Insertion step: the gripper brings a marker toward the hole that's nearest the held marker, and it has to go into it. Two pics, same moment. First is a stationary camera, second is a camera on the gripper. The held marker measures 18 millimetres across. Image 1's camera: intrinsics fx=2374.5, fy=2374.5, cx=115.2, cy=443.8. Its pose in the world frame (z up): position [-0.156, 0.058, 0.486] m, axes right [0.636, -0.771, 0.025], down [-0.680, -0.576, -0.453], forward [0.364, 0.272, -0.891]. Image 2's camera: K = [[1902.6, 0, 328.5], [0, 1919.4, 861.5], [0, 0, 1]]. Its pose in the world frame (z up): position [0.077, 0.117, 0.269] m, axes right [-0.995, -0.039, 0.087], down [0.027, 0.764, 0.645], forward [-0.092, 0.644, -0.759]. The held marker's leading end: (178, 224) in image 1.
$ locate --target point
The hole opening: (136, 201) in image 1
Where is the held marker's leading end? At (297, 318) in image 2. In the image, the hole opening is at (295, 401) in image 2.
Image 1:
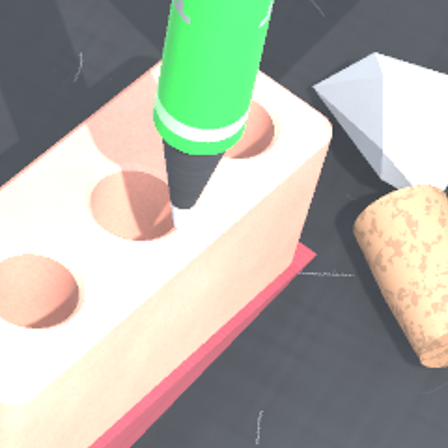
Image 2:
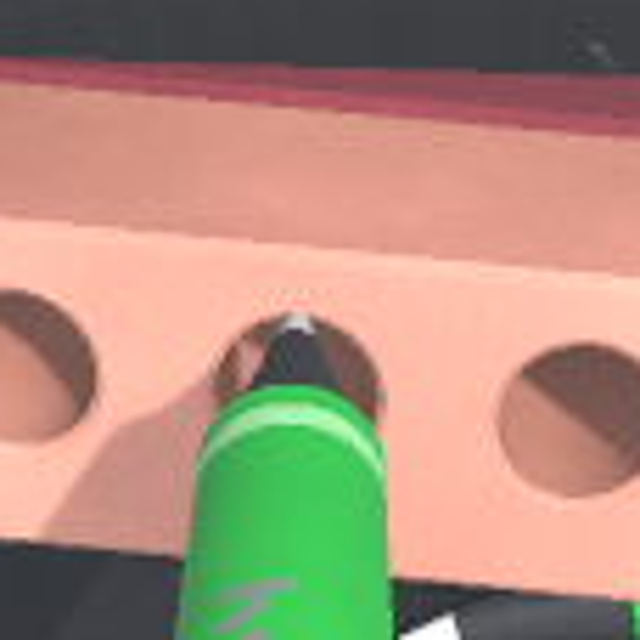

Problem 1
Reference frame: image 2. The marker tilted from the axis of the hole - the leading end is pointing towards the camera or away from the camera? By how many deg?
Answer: away, 1°

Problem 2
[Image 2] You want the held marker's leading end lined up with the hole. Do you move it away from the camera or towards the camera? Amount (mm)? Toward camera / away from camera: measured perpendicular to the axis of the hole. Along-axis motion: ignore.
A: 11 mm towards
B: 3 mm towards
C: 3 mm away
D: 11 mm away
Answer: D

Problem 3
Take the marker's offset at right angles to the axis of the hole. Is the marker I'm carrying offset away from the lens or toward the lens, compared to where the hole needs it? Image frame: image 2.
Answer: It's offset toward the lens.
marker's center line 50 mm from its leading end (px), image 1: (209, 67)
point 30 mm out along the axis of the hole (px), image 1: (158, 103)
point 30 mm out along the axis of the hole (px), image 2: (264, 535)
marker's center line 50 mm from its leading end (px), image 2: (288, 553)
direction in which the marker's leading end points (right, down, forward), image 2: [0.00, -0.63, 0.77]
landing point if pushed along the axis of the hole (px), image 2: (299, 309)
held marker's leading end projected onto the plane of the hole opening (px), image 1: (176, 231)

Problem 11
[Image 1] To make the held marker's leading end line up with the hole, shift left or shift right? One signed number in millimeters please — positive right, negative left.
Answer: -10
